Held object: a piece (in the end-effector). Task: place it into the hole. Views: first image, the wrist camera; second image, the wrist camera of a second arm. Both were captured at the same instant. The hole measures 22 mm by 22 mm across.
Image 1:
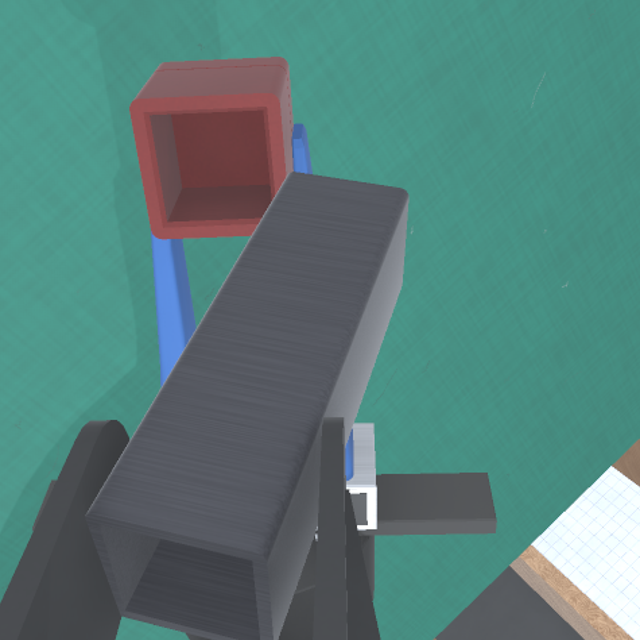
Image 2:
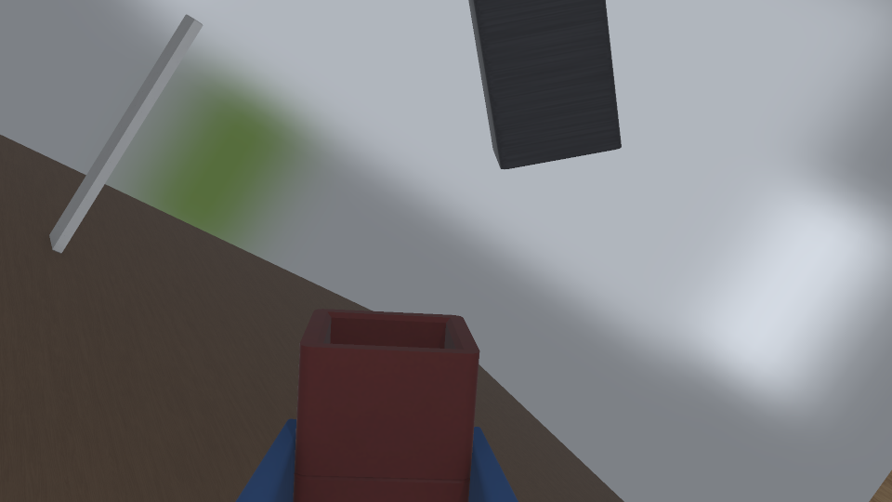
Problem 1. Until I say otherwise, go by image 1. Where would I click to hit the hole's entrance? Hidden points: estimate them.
(212, 169)
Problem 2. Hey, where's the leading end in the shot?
(346, 232)
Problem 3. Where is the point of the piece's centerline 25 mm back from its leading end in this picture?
(302, 328)
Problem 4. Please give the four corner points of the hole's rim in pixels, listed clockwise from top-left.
(148, 116), (262, 111), (273, 219), (166, 223)
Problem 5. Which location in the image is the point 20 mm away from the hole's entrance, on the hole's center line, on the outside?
(198, 208)
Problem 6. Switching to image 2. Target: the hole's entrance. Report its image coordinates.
(390, 329)
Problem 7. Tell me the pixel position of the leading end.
(553, 148)
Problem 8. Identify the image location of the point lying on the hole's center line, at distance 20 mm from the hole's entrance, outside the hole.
(396, 216)
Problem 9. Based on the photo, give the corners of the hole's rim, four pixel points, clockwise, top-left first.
(331, 312), (446, 318), (457, 347), (322, 341)
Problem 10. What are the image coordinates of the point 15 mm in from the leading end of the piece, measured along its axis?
(540, 61)
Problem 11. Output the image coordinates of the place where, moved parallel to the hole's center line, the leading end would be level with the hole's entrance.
(537, 335)
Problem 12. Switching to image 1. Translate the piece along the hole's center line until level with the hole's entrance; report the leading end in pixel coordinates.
(346, 163)
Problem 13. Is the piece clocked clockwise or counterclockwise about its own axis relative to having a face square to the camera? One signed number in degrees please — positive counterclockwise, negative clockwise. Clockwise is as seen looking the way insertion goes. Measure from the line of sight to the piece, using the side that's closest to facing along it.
19
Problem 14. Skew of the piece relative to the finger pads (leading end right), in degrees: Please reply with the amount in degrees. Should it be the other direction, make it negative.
15
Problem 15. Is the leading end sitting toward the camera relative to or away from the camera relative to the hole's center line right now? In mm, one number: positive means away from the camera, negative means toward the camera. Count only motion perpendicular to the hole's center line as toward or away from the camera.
-7
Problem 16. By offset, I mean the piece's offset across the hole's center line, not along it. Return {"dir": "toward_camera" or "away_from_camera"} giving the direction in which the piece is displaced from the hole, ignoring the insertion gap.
{"dir": "toward_camera"}
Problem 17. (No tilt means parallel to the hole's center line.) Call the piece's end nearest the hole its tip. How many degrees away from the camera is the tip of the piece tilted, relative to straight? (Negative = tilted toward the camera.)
-14°
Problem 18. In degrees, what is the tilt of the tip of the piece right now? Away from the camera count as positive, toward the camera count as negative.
-14°
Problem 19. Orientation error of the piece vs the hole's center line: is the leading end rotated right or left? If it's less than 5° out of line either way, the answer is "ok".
Right
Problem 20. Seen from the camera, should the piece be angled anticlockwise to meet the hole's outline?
Yes
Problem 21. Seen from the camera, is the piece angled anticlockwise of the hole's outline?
No
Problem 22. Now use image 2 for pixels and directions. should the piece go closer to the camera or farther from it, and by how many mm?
closer to the camera, 3 mm
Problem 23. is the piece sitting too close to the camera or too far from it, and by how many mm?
too far from the camera, 3 mm
